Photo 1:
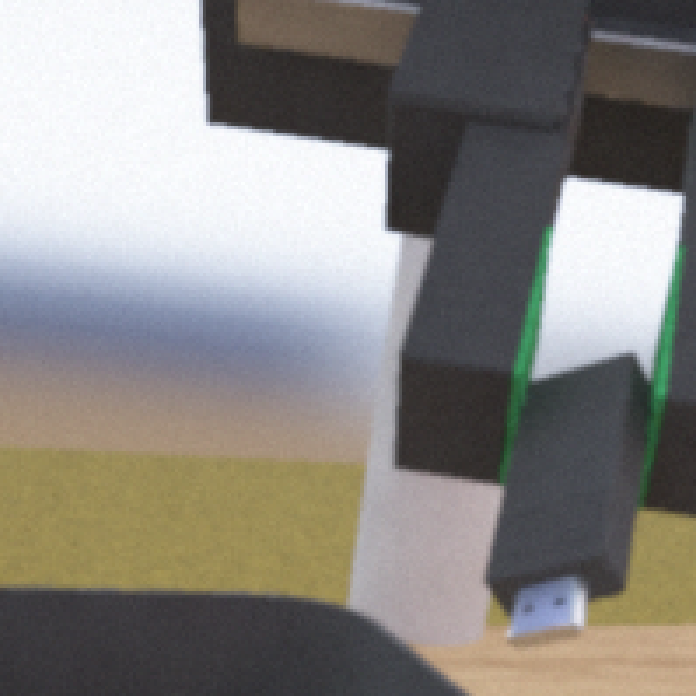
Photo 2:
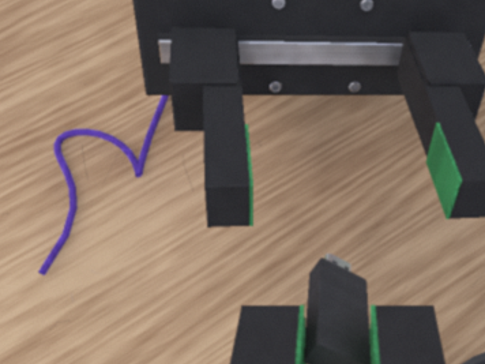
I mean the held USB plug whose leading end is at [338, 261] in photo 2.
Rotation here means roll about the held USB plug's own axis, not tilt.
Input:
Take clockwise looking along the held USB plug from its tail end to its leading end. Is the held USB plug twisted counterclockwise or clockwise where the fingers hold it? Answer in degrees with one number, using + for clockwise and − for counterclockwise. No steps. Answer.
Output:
31
